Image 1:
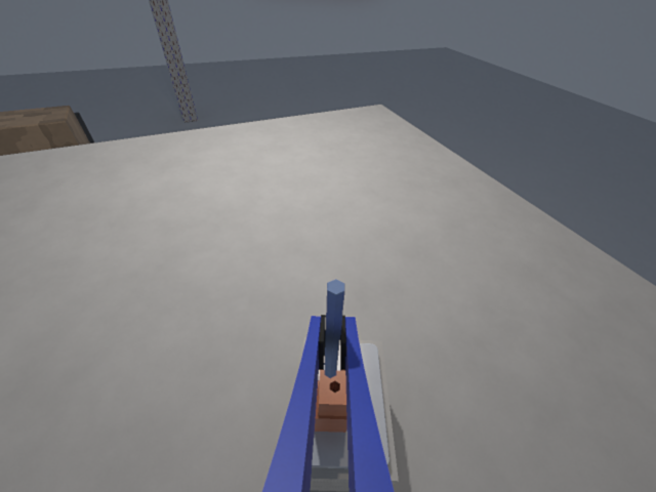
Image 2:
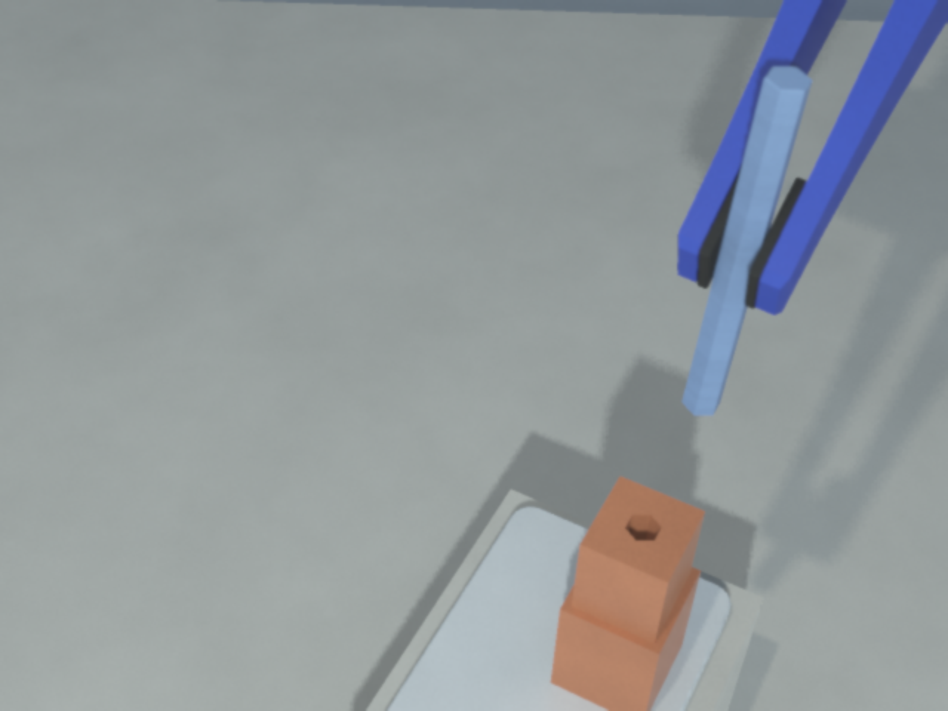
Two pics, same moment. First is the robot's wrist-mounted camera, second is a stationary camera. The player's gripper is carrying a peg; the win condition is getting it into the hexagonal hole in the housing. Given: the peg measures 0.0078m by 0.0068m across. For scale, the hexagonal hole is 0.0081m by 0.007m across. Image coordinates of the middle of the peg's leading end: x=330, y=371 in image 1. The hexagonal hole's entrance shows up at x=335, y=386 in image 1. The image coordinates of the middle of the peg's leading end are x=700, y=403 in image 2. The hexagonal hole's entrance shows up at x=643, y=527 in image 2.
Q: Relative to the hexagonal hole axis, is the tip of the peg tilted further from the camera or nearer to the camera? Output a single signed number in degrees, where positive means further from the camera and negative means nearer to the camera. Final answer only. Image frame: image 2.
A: 0

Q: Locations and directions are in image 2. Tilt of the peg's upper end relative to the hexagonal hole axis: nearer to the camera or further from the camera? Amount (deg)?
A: 0 deg

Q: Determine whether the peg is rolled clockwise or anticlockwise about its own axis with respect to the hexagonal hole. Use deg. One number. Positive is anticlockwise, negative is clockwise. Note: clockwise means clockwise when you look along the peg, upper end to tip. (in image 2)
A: -1

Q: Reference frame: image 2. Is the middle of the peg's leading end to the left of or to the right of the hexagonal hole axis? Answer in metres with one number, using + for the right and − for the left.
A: 0.0065

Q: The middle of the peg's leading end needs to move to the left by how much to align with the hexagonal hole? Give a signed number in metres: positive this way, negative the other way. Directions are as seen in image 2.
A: 0.0065

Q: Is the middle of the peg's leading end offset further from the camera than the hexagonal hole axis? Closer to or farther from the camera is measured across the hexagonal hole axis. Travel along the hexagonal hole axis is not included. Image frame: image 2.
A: Yes

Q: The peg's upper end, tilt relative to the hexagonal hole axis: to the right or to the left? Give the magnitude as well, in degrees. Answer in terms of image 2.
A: Right, 2 deg

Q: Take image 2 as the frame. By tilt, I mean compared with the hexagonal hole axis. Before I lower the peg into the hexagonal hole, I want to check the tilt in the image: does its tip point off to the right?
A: No

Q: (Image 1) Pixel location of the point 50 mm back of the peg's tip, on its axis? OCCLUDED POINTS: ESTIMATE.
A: x=333, y=325

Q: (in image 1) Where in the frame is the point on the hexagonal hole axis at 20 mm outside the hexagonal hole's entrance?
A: x=337, y=374

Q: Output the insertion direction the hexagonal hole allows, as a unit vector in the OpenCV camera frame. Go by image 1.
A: [-0.05, 0.71, 0.71]

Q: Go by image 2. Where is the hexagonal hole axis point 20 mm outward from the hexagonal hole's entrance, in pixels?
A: x=654, y=470

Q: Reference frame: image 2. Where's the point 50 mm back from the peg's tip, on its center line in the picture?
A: x=751, y=214

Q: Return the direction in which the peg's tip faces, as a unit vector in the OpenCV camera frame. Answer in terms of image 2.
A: [-0.05, 0.68, 0.73]

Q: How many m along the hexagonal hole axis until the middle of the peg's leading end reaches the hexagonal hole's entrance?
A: 0.0379 m

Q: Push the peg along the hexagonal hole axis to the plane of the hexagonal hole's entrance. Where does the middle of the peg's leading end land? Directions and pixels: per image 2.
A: x=675, y=517

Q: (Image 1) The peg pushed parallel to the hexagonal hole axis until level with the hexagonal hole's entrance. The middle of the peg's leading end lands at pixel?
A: x=326, y=395
